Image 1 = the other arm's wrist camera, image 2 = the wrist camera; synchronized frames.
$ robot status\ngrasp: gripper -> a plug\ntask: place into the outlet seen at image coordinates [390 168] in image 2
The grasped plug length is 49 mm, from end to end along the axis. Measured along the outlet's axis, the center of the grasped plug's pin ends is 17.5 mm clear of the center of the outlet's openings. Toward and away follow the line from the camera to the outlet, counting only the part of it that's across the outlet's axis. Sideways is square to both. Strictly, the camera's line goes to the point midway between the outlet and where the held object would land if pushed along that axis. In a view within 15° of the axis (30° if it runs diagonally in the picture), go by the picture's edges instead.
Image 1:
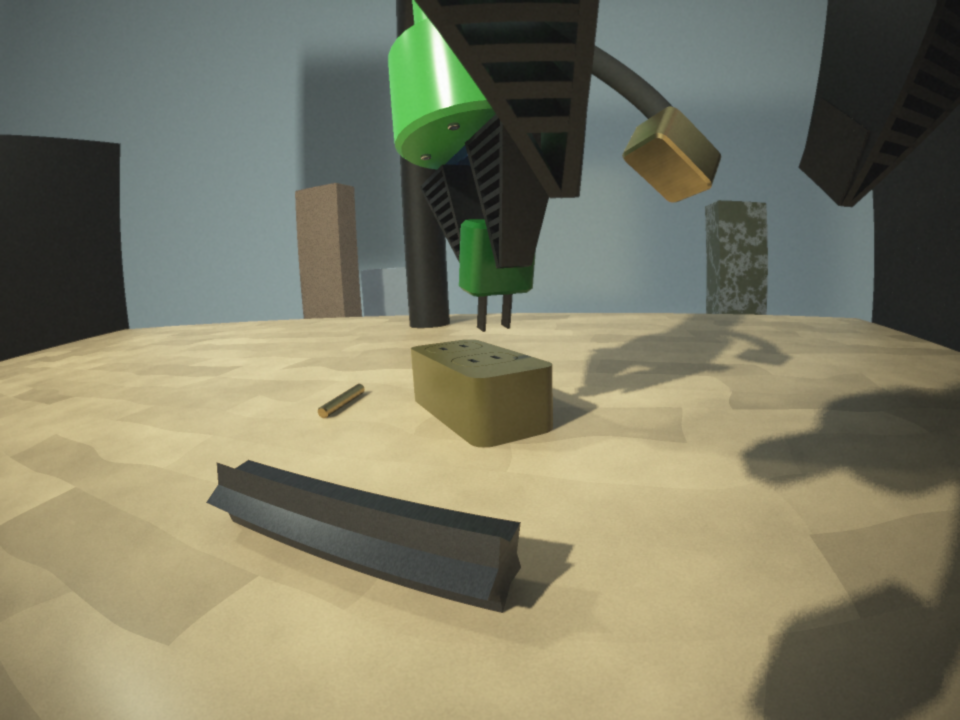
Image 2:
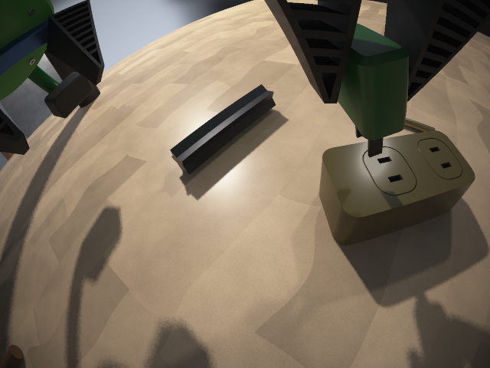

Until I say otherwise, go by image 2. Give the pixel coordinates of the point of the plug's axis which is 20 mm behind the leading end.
x=367, y=108
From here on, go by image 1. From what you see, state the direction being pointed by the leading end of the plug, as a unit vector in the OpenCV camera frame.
[-0.05, 0.92, 0.39]
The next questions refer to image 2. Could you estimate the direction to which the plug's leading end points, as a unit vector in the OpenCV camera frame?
[0.40, 0.55, 0.73]
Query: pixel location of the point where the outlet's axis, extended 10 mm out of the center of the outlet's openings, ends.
x=395, y=155
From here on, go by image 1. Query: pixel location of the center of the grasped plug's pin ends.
x=493, y=328
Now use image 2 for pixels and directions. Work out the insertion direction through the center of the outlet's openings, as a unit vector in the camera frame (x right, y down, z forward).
[0.20, 0.61, 0.77]
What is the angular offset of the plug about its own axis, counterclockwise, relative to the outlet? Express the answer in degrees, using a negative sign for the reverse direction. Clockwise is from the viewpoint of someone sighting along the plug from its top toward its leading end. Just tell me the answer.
0.0
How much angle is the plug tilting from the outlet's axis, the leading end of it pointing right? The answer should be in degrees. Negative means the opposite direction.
8.7
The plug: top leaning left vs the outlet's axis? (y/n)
Yes
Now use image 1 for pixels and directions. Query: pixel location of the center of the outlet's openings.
x=484, y=359
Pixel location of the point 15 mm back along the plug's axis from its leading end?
x=495, y=297
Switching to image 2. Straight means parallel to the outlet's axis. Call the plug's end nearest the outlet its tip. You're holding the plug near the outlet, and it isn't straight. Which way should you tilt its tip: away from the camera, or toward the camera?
toward
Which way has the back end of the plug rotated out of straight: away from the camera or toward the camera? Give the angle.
Toward the camera, 8.1°
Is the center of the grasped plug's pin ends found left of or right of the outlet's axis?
Left
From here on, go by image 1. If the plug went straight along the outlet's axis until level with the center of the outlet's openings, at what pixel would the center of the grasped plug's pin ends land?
x=495, y=365
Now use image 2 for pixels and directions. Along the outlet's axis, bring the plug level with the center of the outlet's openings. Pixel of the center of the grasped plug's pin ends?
x=361, y=170
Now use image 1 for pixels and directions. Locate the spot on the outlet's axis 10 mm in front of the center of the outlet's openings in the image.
x=483, y=339
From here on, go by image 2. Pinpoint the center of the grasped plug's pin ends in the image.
x=368, y=144
